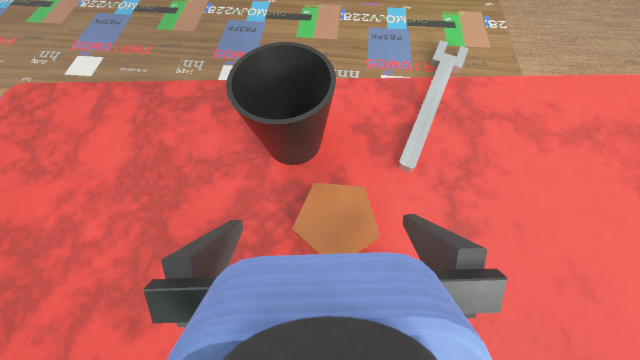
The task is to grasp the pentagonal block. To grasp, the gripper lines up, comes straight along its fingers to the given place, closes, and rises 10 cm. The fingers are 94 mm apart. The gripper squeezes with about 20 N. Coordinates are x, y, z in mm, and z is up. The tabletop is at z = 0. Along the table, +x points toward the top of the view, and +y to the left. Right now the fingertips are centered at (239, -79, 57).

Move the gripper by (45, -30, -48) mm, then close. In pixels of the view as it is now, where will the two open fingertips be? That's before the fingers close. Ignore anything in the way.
(302, 185) and (413, 181)

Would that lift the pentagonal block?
No

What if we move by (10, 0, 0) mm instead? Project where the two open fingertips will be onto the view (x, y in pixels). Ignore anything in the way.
(244, 208) and (400, 203)

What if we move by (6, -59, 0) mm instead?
(342, 214) and (500, 209)
